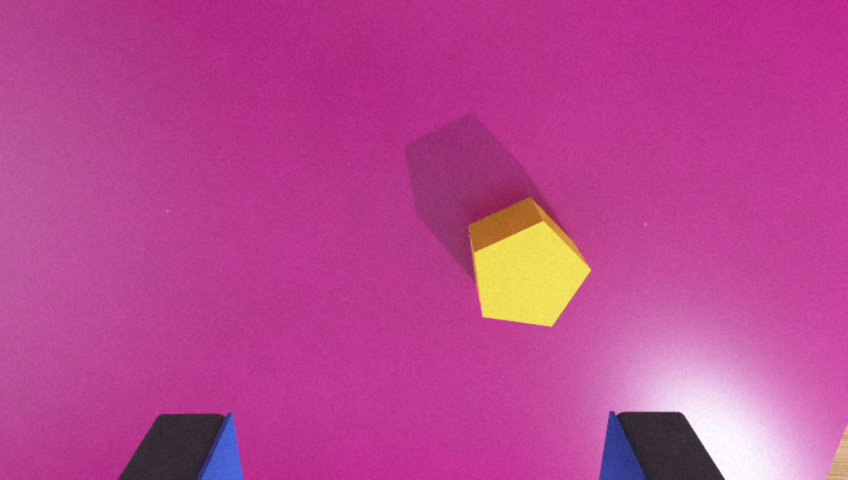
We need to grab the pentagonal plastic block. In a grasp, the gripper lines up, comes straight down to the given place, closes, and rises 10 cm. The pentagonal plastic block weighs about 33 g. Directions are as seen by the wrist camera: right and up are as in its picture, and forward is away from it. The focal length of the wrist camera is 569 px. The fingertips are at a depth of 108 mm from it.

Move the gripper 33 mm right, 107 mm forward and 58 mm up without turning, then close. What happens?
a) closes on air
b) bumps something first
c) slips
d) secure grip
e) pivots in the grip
c

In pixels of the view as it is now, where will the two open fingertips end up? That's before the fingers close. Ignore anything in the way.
(418, 193) and (601, 193)

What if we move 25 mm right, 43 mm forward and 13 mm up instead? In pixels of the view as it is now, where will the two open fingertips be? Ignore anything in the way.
(388, 344) and (647, 343)

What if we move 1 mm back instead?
(238, 456) and (603, 454)

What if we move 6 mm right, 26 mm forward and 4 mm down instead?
(301, 429) and (594, 428)
